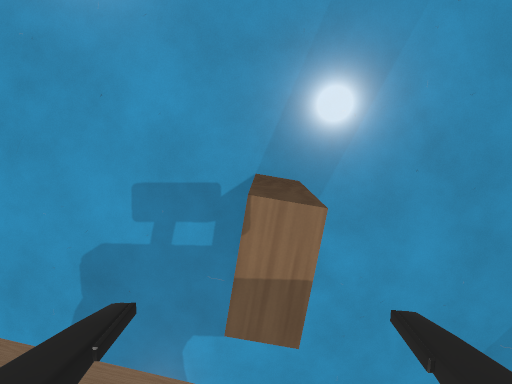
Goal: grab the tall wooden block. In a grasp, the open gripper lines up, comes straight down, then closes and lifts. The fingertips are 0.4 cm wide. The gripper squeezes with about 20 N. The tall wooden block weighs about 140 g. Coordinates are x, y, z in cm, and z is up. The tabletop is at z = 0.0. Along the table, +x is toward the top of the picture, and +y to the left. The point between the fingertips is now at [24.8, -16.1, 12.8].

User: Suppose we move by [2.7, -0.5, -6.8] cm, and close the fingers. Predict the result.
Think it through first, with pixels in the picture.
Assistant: Open fingertips: [191, 202] and [352, 205]
Their height above the table: 6.0 cm
Way in: clear.
The fingers overlap it by 4.7 cm from their tips.
Width at the pads: 3.3 cm
Once gripped, the pads press on it about 5° from head-on.
Weight: about 140 g
Center of mass: [271, 238], 2.3 cm horizontally from the middle of where it's gripped
The pads can hold that.
Answer: It's held firmly, and lifts cleanly.
